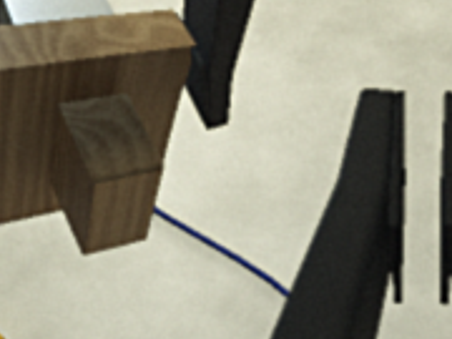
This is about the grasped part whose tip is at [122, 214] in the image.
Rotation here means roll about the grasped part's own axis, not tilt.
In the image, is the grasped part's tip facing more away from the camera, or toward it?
Toward
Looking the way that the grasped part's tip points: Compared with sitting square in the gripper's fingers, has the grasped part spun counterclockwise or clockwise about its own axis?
Counterclockwise
